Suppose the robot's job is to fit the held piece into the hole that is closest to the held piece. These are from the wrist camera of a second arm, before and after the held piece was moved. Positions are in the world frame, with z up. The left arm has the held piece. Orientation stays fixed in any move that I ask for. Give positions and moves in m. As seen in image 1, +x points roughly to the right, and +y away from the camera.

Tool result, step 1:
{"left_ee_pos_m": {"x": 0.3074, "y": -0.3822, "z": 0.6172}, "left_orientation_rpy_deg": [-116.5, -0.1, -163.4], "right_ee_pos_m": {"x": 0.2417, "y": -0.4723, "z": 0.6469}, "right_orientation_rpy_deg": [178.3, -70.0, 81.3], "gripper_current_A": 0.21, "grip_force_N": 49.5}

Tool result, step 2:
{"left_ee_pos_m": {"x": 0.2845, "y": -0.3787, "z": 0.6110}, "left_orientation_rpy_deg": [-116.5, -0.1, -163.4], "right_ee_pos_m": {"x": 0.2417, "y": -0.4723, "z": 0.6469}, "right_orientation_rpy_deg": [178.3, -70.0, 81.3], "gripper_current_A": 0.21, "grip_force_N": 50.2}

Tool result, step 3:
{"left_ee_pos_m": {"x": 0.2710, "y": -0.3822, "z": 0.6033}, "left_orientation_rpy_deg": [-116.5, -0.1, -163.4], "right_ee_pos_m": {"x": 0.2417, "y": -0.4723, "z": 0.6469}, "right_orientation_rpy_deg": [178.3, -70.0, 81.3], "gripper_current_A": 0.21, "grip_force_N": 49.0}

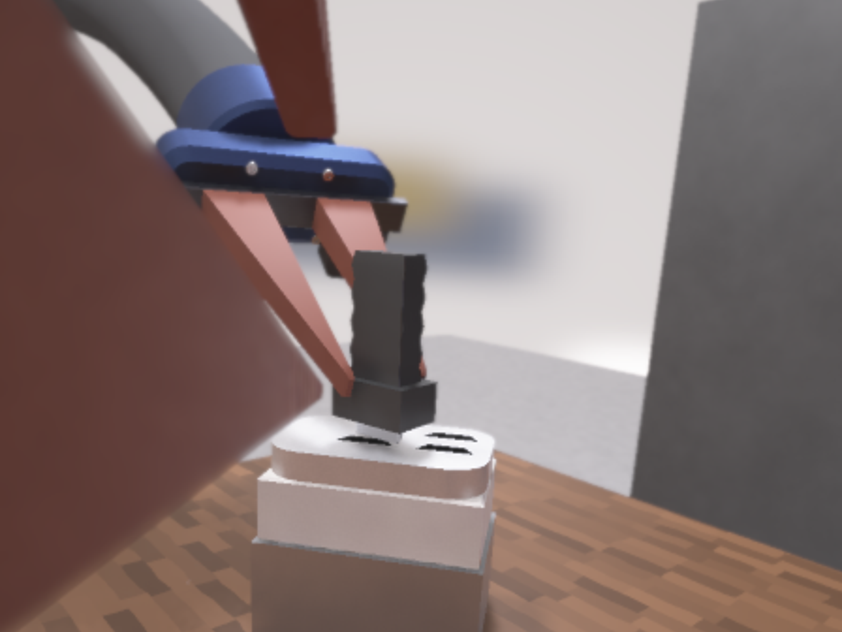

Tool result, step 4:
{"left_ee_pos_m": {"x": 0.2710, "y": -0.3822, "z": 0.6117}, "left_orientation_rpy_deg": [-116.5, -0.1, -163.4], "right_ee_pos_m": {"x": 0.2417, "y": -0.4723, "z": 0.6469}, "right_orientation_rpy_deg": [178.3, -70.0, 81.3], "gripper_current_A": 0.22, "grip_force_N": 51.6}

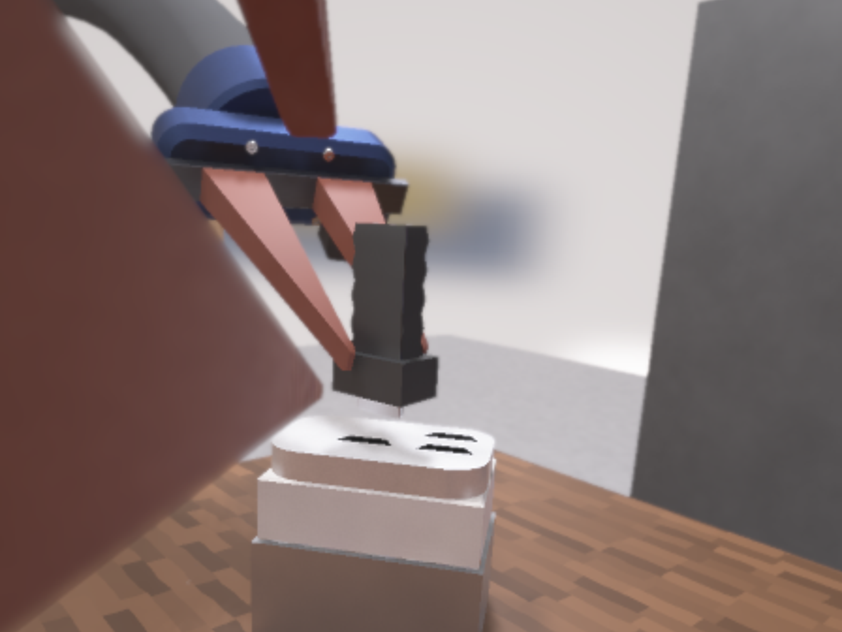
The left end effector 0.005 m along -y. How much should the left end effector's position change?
{"x": 0.0000, "y": -0.0050, "z": 0.0000}
